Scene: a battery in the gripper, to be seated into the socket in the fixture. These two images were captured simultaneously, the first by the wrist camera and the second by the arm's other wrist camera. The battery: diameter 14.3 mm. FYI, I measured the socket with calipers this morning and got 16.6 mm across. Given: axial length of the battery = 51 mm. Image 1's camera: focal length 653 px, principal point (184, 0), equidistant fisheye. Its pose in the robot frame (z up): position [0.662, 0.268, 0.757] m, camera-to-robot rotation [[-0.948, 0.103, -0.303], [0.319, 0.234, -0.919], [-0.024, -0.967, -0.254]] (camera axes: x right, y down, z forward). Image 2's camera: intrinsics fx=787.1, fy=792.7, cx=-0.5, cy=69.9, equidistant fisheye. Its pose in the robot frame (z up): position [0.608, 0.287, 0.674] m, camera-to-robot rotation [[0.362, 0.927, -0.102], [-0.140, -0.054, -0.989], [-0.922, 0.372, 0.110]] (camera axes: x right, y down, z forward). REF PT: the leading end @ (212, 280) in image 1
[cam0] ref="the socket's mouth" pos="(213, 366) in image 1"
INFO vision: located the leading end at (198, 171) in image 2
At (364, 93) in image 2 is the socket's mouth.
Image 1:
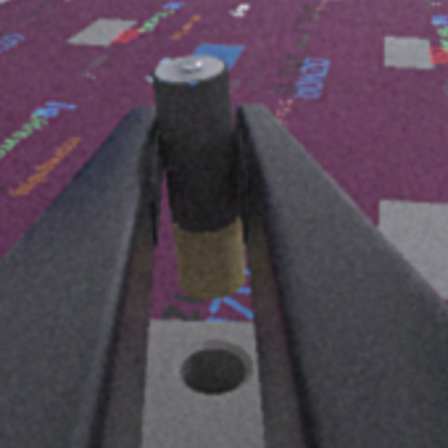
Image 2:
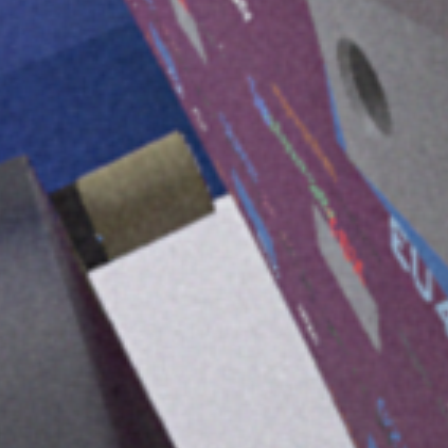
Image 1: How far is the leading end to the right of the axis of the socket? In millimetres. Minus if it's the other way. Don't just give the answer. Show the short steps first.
Leading end at (212, 280), socket at (213, 366)
Gap along the axis ≈ 30.6 mm
Pushed straight in, it lands at (212, 372)
Its miss has a component of 0.3 px left
Scale that way ≈ 4.1 px/mm
Offset = 0.3 / 4.1 = 0.1 mm
Final answer: -0.1
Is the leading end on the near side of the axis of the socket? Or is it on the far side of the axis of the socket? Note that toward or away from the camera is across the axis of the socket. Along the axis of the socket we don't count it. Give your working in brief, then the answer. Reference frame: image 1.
Image 1: leading end at (212, 280), socket at (213, 366)
Image 2: leading end at (198, 171), socket at (364, 93)
Let g be the gap along the axis, d the offset away from image 1's camera, and s the offset to the right in image 1
s ≈ -0.1 mm
In image 1 it looks 19.3 mm out along the axis: 0.68 g + 0.73 d = 19.3
In image 2 it looks 28.6 mm out along the axis: 0.95 g + 0.27 d - 0.13 s = 28.6
Solving: g = 30.7 mm, d = -2.2 mm
Final answer: near side
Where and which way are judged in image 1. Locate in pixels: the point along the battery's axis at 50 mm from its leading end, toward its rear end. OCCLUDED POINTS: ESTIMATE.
(189, 68)
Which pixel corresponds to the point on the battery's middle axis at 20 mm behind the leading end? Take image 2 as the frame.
(85, 225)
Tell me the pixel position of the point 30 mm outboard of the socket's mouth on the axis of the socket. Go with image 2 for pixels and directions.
(199, 164)
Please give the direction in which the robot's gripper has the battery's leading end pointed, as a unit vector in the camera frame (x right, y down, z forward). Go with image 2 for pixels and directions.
[0.89, -0.44, -0.13]
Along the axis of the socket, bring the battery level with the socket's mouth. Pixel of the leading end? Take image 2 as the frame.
(369, 97)
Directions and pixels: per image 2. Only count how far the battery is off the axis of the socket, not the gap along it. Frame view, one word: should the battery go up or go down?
up
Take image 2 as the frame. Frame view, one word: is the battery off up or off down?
down
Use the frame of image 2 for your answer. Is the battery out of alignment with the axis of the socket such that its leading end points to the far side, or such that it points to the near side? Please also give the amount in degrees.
near side, 2°
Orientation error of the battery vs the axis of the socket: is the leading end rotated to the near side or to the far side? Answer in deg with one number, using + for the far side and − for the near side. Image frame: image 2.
-2
